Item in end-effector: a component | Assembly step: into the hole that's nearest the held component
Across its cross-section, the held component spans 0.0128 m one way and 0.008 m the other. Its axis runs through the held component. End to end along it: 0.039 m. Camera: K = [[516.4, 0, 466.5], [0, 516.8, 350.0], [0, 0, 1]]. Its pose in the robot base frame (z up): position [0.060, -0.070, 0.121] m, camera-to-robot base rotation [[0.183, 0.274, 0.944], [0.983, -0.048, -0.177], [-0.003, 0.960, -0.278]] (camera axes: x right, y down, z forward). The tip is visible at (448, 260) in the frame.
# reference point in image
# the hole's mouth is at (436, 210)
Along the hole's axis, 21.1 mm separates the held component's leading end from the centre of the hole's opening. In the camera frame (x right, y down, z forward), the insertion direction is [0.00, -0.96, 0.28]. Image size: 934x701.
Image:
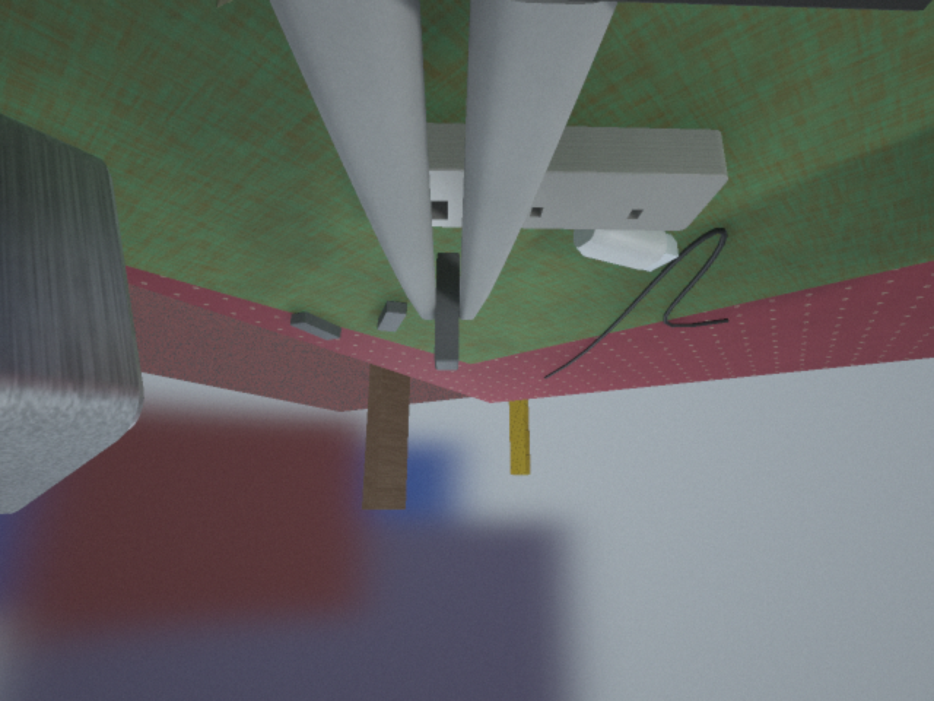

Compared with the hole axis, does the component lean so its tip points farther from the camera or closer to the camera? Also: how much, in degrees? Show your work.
Tip at (448, 260)
30 mm back along its center line: (447, 340)
If it were straight, that would be at (447, 340)
The difference has a component of 0.0 px closer to the camera
At about 0.87 px/mm, that's 0.0 / 0.87 = 0.0 mm
Its tail end leans asin(0.0 / 30) = 0° that way
So: 0°
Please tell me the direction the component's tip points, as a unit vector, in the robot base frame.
[0.00, 0.00, -1.00]
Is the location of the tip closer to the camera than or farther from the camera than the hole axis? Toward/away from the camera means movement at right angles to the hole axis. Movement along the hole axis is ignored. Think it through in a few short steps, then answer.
Tip at (448, 260), hole at (436, 210)
Gap along the axis ≈ 21.1 mm
Pushed straight in, it lands at (449, 208)
Its miss has a component of 2.9 px closer to the camera
Scale that way ≈ 1.46 px/mm
Offset = 2.9 / 1.46 = 2.0 mm
So: closer
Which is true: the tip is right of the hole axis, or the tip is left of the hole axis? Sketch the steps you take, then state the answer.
Tip at (448, 260), hole at (436, 210)
Gap along the axis ≈ 21.1 mm
Pushed straight in, it lands at (449, 208)
Its miss has a component of 12.5 px right
Scale that way ≈ 2.71 px/mm
Offset = 12.5 / 2.71 = 4.6 mm
So: right
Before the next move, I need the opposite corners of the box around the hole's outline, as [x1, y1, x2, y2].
[424, 200, 448, 220]
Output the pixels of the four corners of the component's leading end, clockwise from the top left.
(438, 252), (458, 252), (457, 267), (439, 267)
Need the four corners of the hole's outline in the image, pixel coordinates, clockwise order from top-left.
(424, 200), (448, 200), (448, 220), (426, 219)
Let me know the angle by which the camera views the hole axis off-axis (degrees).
59°
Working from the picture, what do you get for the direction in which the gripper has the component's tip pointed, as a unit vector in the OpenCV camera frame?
[0.01, -0.96, 0.28]
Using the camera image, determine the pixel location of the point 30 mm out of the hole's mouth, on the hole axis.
(435, 285)
